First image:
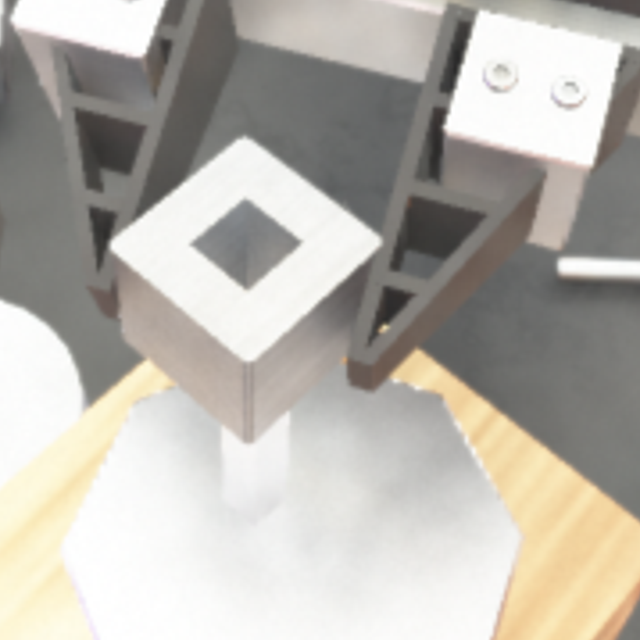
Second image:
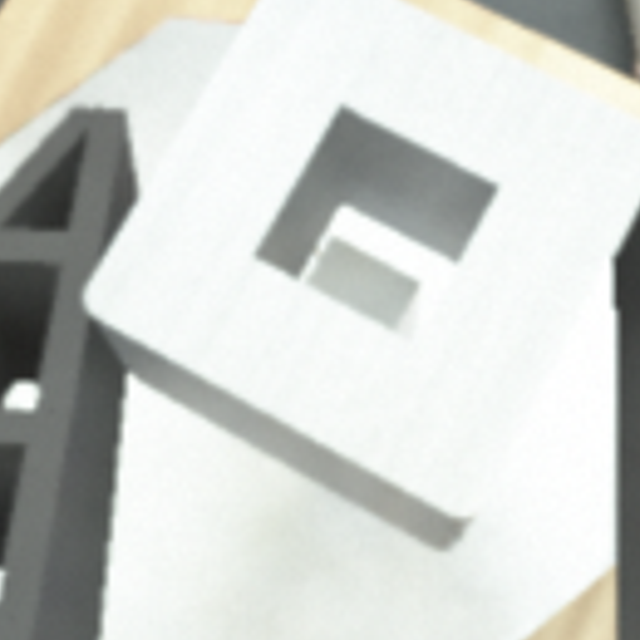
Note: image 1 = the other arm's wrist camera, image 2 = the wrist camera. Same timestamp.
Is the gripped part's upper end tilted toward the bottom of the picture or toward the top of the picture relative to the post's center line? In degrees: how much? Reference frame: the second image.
0 degrees
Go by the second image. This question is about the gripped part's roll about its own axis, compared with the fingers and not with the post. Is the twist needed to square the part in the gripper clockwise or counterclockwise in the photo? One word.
counterclockwise
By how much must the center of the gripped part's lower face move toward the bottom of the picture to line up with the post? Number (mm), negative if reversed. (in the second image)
0
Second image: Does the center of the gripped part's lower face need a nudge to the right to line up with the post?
no
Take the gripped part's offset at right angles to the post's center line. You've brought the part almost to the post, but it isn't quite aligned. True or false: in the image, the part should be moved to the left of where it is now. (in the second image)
True
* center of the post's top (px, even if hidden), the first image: (255, 342)
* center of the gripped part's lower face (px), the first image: (246, 334)
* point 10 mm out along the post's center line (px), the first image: (255, 299)
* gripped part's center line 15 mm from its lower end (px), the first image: (246, 267)
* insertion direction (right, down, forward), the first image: [-0.02, 0.61, 0.79]
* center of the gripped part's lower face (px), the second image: (372, 305)
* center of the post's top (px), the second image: (352, 300)
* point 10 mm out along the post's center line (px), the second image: (352, 262)
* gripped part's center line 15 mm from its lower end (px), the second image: (375, 244)
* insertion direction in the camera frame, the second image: [0.06, 0.30, 0.95]
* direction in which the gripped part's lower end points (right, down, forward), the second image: [0.06, 0.30, 0.95]
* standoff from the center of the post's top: 1 mm
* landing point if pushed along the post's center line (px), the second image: (372, 308)
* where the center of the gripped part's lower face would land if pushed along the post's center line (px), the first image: (246, 337)
